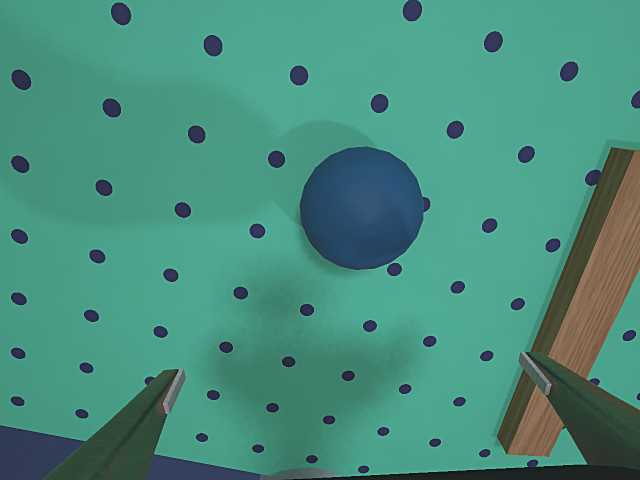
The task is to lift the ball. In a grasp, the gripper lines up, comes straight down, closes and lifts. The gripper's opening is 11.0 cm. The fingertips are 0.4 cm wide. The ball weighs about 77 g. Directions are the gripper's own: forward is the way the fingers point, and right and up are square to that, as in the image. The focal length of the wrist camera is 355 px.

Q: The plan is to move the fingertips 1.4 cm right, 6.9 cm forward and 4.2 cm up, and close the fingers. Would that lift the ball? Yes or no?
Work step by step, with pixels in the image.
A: Open fingertips: [246, 194] and [481, 183]
Their height above the table: 4.5 cm
Way in: clear.
The fingers overlap it by 1.5 cm from their tips.
They meet a corner or a slope.
That's too steep for friction to hold.
Answer: No

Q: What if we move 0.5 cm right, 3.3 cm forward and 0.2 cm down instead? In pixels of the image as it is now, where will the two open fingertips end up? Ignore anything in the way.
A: [223, 319] and [486, 307]

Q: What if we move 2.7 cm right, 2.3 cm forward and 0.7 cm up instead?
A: [273, 311] and [559, 298]

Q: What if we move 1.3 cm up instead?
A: [177, 340] and [525, 323]

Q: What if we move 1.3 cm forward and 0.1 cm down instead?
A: [197, 350] and [499, 335]

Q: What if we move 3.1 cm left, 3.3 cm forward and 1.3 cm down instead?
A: [142, 346] and [399, 333]

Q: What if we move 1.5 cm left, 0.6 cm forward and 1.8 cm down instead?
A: [158, 402] and [461, 387]

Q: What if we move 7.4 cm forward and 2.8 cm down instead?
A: [238, 316] and [437, 306]
